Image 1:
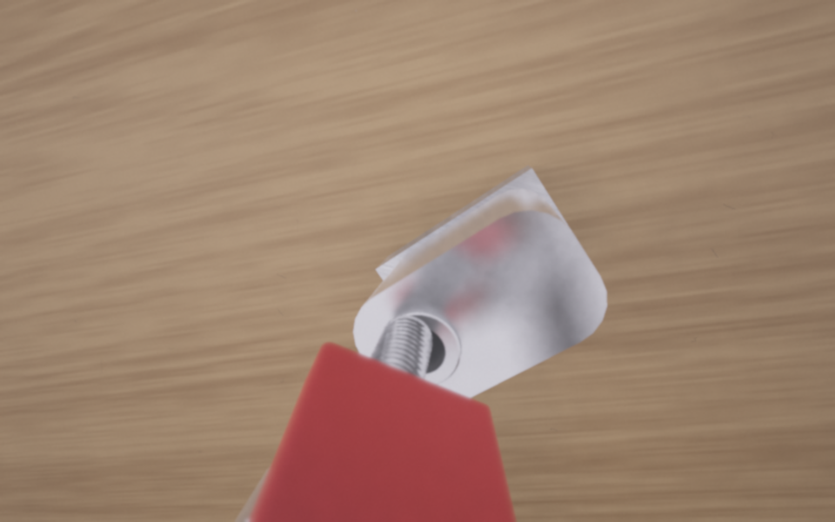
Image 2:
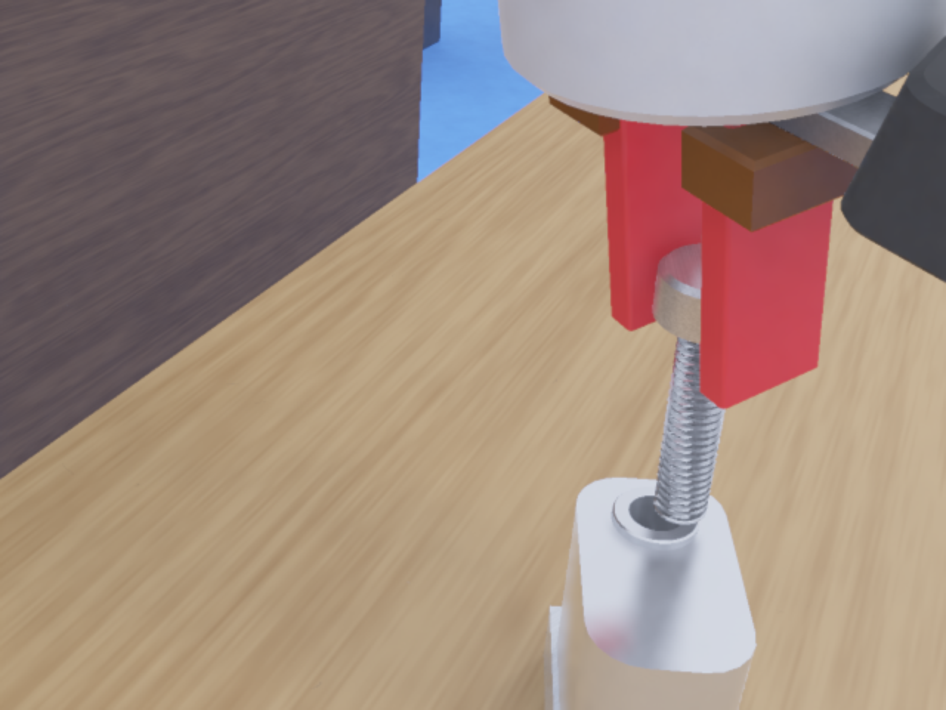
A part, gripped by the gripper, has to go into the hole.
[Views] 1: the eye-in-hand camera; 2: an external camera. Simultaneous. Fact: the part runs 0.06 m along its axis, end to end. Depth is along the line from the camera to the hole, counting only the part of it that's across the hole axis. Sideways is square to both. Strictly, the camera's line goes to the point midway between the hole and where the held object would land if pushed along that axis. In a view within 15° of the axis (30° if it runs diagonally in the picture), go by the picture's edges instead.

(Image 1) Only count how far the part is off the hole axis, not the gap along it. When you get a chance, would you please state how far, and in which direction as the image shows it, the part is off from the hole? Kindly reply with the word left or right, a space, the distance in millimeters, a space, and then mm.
left 3.9 mm

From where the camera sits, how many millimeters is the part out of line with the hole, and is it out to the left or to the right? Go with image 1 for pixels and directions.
3.9 mm, to the left

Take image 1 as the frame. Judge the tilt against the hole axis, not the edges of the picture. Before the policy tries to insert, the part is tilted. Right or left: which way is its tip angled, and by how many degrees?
Left, 3 degrees

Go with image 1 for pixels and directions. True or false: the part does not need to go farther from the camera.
False

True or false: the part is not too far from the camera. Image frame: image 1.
True

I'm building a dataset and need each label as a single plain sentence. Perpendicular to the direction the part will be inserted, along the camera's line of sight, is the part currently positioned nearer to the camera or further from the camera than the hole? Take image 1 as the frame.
It is positioned nearer to the camera.
